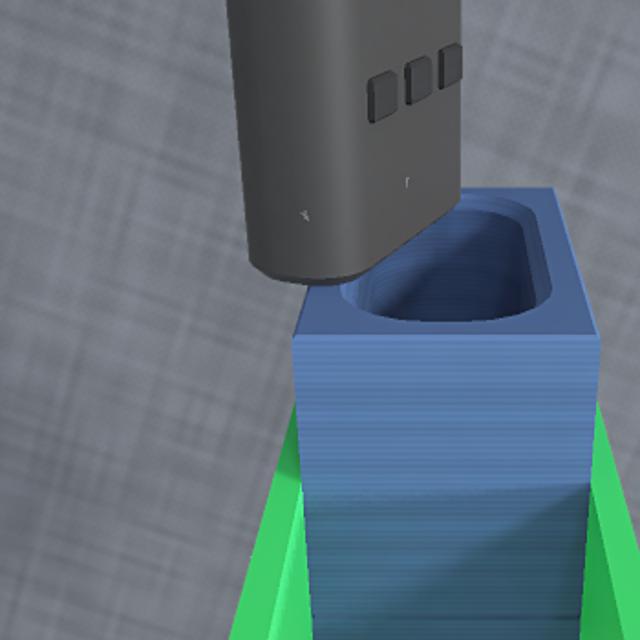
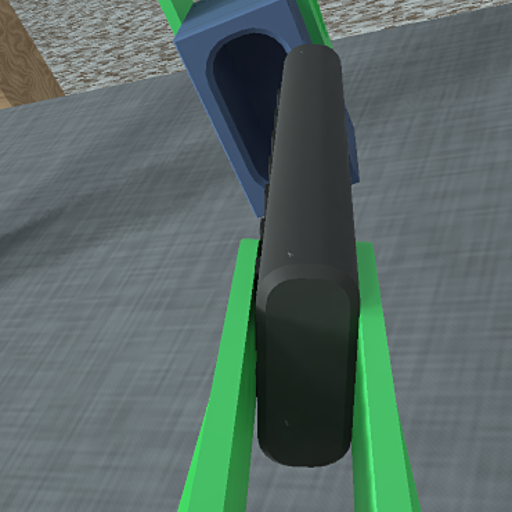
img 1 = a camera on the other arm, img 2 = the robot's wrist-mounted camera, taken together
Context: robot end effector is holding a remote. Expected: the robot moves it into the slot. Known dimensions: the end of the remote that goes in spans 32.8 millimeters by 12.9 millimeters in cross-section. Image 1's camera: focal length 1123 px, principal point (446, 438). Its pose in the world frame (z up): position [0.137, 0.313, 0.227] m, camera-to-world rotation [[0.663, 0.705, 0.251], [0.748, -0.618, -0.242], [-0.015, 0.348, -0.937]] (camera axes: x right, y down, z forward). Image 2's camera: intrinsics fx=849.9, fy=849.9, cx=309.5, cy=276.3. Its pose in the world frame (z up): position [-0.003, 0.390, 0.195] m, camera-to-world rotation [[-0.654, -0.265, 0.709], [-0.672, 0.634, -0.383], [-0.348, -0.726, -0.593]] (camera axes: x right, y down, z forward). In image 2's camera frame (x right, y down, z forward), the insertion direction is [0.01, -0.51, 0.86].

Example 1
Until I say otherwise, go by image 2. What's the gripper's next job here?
Roll the remote 23° anticlockwise, as seen from its rear end. Shift the remote 9 mm to the left. Then slide it straight in.
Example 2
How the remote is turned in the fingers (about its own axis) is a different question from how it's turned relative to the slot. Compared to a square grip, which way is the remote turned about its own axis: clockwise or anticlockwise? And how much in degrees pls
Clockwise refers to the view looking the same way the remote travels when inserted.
0°
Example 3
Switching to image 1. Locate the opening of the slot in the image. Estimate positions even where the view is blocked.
(446, 248)
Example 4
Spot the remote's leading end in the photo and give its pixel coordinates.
(363, 237)
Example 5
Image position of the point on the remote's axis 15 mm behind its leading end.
(357, 95)
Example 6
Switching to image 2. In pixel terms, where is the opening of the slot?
(270, 115)
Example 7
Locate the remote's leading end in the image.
(311, 113)
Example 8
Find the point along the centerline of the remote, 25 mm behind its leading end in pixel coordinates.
(310, 155)
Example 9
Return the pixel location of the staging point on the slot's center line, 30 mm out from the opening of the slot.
(263, 166)
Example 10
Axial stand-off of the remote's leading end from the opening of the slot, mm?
0 mm
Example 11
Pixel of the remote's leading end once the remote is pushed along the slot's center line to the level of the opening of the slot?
(311, 113)
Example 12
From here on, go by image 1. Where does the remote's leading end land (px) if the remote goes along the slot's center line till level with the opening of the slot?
(363, 238)
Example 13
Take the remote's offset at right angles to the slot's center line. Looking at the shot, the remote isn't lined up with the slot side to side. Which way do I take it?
Right
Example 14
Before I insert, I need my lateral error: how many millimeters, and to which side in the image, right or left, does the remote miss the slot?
9 mm, left
